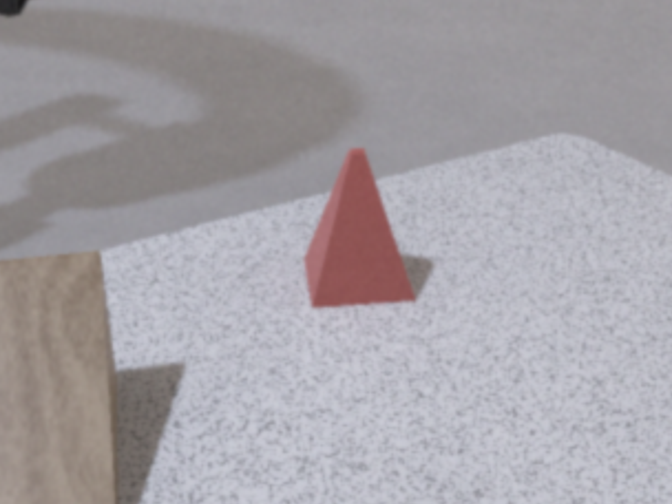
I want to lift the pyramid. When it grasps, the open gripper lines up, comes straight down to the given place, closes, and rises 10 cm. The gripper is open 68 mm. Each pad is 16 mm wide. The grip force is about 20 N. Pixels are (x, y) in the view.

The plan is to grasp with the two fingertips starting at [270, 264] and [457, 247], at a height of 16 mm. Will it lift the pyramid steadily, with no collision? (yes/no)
yes
